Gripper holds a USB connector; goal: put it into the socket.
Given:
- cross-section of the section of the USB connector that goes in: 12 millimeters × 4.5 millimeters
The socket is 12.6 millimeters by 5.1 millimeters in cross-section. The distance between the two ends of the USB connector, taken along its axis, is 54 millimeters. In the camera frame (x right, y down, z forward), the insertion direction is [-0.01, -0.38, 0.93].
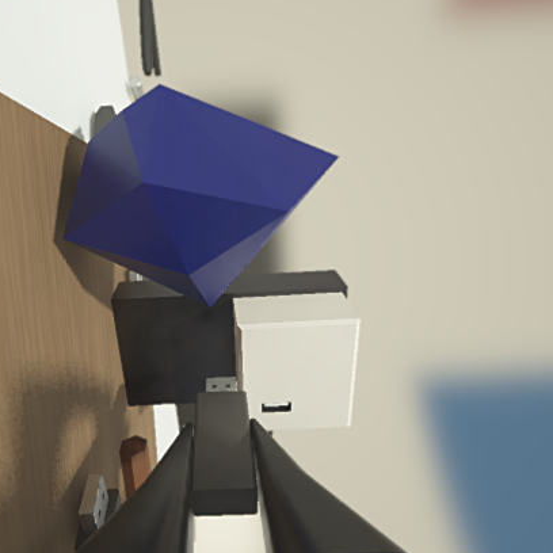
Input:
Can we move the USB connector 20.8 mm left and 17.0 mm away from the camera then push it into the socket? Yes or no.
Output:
No. That move goes the wrong way. Shift the USB connector 20.8 mm right and 17.0 mm away from the camera. Then guide it straight in.

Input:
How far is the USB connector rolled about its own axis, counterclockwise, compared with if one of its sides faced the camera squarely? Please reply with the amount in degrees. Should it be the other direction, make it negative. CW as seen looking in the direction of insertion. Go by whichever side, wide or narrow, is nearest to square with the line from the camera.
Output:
2

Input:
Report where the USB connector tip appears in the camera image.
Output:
(221, 381)

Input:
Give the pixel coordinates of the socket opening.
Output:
(276, 407)

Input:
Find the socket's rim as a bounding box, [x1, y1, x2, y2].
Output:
[261, 401, 291, 413]

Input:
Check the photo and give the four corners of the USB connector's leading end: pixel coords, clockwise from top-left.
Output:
(205, 377), (235, 376), (236, 385), (206, 387)

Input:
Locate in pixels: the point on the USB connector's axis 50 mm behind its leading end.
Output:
(224, 490)

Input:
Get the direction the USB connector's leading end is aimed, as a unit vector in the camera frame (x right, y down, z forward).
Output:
[0.01, -0.36, 0.93]

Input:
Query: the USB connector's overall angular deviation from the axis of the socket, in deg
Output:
2°
